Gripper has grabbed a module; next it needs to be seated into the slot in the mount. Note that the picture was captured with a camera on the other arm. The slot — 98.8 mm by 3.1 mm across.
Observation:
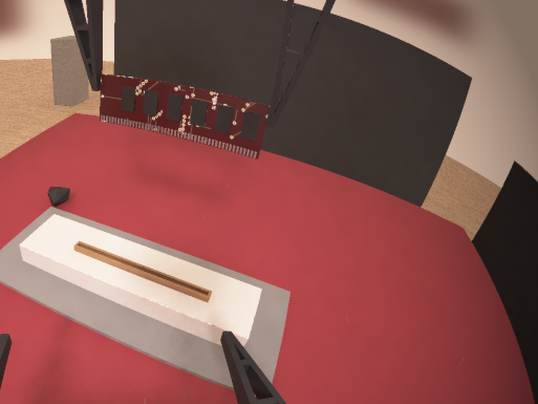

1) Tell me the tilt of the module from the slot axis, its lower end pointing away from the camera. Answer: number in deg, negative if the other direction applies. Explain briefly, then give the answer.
If it were straight, the module would be seen about 68° from end-on
It's seen about 72° from end-on
Its tail end leans 72 - 68 = 4° away from the camera, so its lower end points toward the camera
=> -4
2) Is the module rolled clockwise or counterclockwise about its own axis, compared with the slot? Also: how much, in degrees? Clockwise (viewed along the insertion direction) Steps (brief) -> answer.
Across its lower end, its midline runs from x=103, y=121 to x=253, y=157
Matched to the slot, that would run from x=103, y=121 to x=253, y=157
So it's rolled about 0°
=> 0°
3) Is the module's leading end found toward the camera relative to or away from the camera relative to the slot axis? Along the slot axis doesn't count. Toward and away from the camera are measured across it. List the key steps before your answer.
Lower end at x=174, y=136, slot at x=139, y=267
Gap along the axis ≈ 86.9 mm
Pushed straight in, it lands at x=160, y=250
Its miss has a component of 19.6 px away from the camera
Scale that way ≈ 0.98 px/mm
Offset = 19.6 / 0.98 = 20.0 mm
=> Away
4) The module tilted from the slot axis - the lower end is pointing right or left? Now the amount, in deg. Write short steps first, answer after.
Lower end at x=174, y=136
30 mm back along its center line: x=180, y=85
If it were straight, that would be at x=179, y=85
The difference has a component of 1.2 px right
At about 1.88 px/mm, that's 1.2 / 1.88 = 0.6 mm
Its tail end leans asin(0.6 / 30) = 1° that way, so its lower end points left
=> 1° left
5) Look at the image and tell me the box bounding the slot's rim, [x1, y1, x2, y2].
[78, 243, 207, 294]
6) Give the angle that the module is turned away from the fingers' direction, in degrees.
7
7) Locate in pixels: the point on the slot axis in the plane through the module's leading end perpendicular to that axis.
x=148, y=147
